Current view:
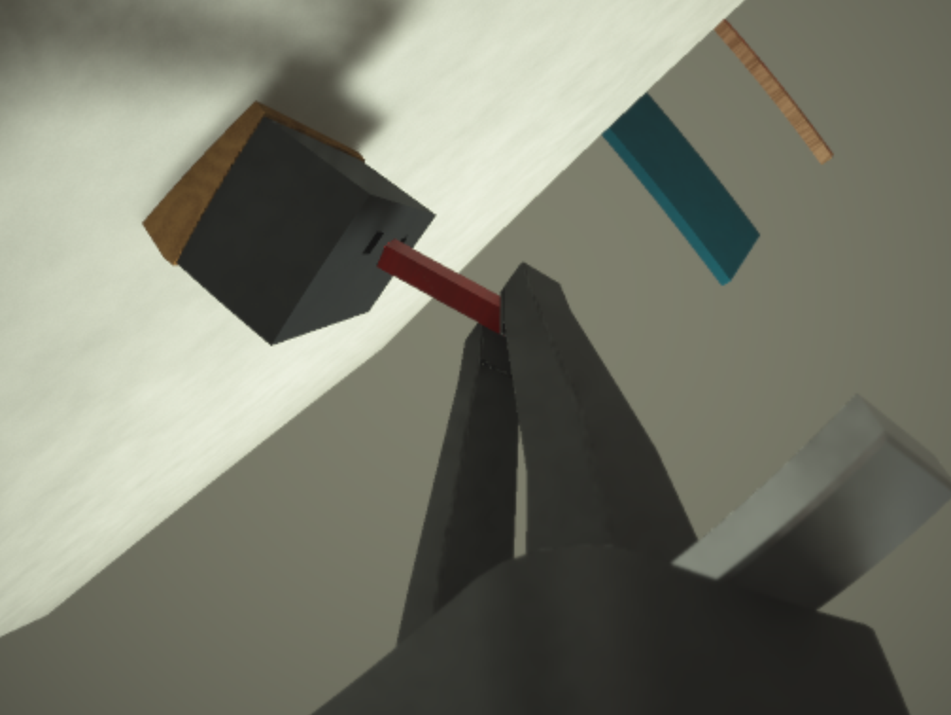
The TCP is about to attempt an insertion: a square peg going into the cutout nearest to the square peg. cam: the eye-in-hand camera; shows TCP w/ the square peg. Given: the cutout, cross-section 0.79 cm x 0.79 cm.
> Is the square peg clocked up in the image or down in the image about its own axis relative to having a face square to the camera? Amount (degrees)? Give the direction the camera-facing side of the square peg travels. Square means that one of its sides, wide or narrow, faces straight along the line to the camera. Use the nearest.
Can't tell exactly from this view: probably between 16 deg down and 51 deg down. I'd look again from closer, or from another side.
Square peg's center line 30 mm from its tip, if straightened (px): (470, 316)
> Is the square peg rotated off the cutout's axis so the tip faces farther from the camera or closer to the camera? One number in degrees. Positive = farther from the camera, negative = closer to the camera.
-1
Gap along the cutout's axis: 5.2 mm
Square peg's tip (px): (385, 252)
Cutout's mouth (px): (373, 243)
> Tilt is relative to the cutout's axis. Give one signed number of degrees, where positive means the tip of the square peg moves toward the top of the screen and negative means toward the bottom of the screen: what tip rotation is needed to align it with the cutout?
8
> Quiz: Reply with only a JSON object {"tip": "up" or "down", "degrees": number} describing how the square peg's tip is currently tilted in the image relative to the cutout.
{"tip": "down", "degrees": 8}
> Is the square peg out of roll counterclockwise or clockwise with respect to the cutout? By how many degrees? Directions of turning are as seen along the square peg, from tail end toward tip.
Unclear from this view: probably between 12 deg counterclockwise and 48 deg counterclockwise. A closer look or another angle would help.
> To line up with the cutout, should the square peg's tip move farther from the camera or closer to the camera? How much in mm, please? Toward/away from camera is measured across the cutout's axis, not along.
Unclear from this view: probably between 5.0 mm closer and 5.0 mm farther. A closer look or another angle would help.
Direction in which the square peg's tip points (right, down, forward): [-0.88, -0.48, 0.00]
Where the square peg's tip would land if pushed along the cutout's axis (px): (371, 241)
